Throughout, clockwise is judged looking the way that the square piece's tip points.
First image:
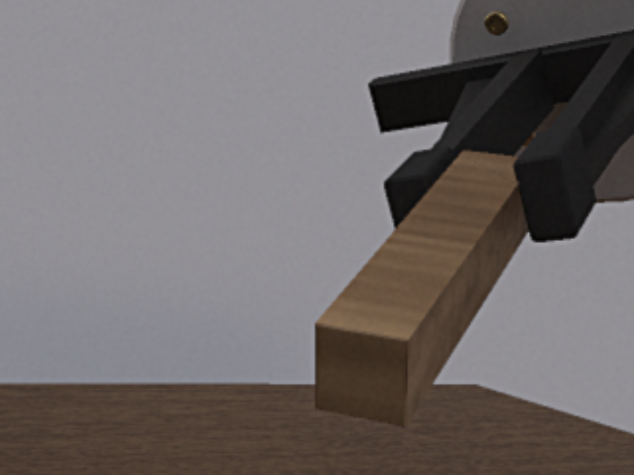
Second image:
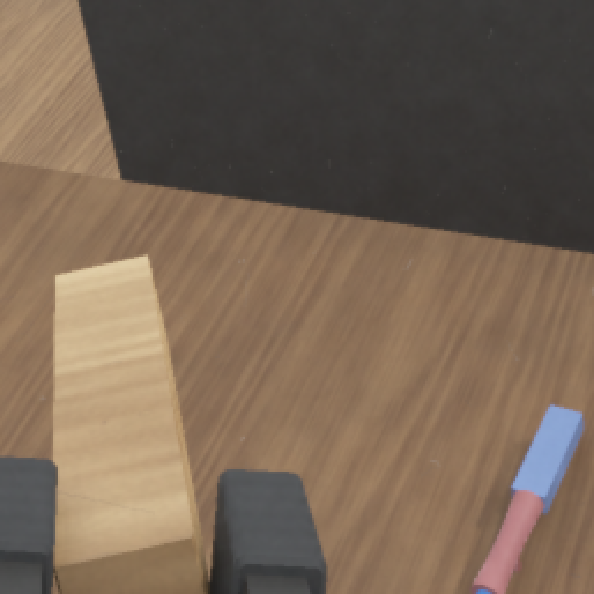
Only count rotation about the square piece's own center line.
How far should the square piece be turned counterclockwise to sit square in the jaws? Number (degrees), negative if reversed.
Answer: -16
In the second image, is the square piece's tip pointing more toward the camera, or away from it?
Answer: Away
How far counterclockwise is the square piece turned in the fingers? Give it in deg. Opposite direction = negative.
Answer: 16
